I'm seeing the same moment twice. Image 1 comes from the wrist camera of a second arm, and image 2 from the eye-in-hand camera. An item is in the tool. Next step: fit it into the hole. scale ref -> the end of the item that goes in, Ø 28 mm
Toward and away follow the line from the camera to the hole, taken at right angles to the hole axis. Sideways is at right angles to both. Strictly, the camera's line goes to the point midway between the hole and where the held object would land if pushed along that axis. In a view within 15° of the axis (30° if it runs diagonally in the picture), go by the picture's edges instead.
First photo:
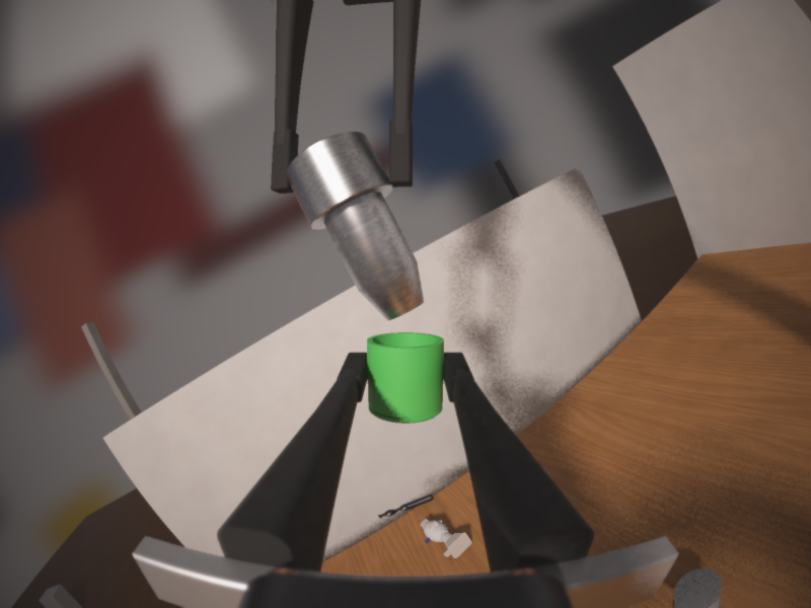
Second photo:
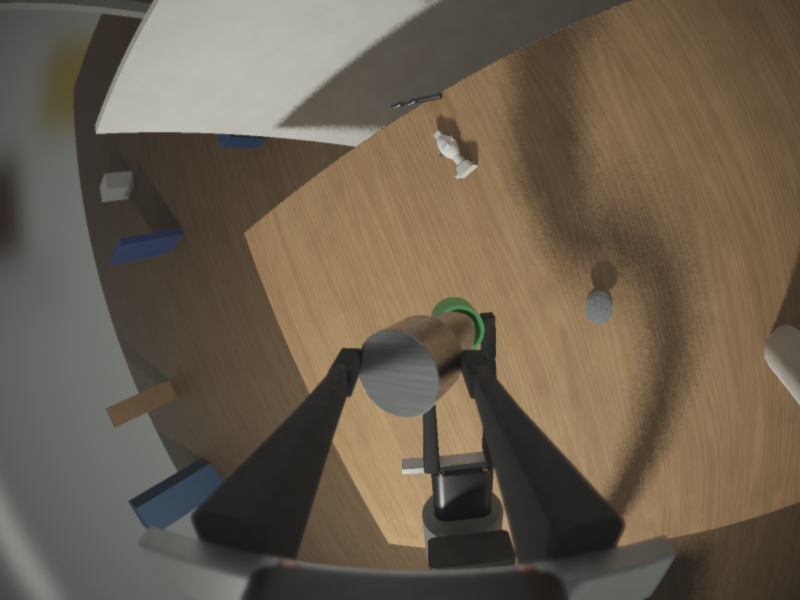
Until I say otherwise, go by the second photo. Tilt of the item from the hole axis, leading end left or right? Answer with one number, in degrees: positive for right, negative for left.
25
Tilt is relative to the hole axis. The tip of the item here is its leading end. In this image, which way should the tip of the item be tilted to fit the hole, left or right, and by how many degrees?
Left, 25 degrees
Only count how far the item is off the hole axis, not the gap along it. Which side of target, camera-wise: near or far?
Near.
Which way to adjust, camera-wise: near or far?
Far.
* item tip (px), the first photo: x=405, y=311
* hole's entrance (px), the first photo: x=405, y=339
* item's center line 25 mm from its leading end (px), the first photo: x=379, y=259
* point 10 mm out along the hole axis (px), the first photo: x=405, y=316
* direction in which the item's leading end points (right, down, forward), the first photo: [0.46, 0.89, 0.08]
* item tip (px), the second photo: x=460, y=328
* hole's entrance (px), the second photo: x=458, y=331
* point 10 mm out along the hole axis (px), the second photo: x=460, y=335
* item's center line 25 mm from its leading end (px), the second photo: x=444, y=340
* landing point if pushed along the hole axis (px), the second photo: x=458, y=323
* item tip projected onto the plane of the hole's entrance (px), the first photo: x=405, y=337
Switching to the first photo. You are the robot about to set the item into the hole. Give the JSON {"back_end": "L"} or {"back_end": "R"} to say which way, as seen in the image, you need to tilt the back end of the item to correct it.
{"back_end": "R"}
